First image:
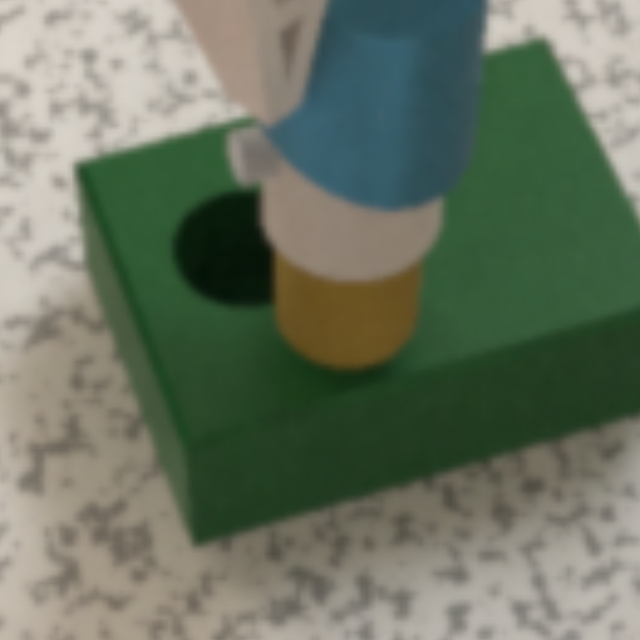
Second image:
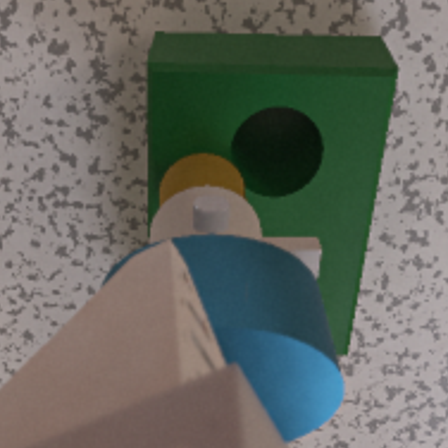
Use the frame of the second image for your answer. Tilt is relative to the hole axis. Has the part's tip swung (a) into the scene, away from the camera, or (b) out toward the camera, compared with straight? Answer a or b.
b
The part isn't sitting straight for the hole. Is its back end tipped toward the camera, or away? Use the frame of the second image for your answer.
Away
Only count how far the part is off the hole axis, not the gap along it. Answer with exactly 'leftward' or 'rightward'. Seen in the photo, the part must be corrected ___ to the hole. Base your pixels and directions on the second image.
rightward
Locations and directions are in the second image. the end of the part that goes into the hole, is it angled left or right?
left
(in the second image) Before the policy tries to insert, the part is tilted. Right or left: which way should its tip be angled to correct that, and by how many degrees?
Right, 4 degrees
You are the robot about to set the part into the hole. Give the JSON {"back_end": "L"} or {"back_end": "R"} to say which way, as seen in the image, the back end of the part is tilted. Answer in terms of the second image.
{"back_end": "R"}
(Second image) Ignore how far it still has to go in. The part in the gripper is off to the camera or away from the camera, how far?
Away from the camera, 5.5 mm.
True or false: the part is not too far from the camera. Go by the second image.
False
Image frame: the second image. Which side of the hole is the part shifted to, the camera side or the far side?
The far side, 5.5 mm.
